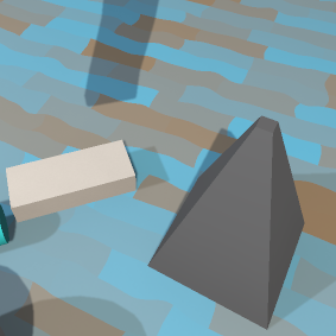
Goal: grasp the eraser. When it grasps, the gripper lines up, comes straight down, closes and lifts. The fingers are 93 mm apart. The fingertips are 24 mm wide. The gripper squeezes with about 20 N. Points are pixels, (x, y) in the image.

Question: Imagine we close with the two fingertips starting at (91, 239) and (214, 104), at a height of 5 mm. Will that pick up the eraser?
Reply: No
